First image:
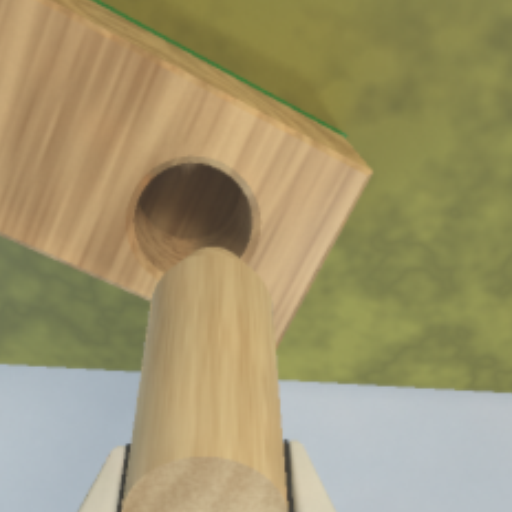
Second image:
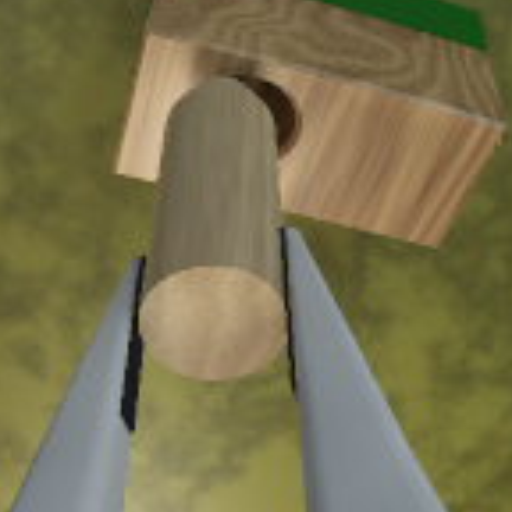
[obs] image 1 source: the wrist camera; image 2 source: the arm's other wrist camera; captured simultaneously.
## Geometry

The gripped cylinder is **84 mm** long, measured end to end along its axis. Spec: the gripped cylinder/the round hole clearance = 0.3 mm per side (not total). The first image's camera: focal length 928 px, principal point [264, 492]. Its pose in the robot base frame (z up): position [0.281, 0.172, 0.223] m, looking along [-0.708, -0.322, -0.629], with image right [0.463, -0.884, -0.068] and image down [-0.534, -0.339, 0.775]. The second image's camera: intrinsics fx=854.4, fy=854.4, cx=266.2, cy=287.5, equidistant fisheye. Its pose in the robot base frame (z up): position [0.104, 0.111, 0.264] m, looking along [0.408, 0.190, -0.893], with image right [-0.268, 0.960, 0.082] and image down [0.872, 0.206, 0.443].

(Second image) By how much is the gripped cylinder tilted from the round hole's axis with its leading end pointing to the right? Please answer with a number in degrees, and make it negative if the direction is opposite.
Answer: -2.1

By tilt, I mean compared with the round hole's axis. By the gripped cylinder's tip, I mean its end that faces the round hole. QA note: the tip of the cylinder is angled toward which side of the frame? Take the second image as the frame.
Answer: Left

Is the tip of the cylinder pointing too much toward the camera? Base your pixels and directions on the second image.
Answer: No

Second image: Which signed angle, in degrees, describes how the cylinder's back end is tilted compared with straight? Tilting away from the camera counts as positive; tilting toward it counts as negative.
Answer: -7.9°

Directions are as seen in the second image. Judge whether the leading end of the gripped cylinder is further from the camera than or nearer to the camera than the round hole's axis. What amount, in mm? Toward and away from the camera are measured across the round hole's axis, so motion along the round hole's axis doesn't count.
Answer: nearer, 9 mm
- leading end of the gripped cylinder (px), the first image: [212, 279]
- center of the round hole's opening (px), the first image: [193, 226]
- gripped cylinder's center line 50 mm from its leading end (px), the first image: [209, 402]
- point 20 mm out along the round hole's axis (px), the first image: [197, 254]
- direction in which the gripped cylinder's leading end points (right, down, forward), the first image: [-0.03, -0.63, 0.78]
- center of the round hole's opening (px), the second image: [244, 122]
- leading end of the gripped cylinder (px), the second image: [221, 103]
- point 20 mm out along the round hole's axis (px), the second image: [241, 170]
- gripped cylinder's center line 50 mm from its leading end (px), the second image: [217, 214]
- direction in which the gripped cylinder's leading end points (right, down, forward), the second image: [-0.03, -0.63, 0.78]
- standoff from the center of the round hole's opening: 5 mm
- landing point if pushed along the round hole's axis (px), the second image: [222, 92]
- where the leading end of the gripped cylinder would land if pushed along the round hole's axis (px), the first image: [211, 271]
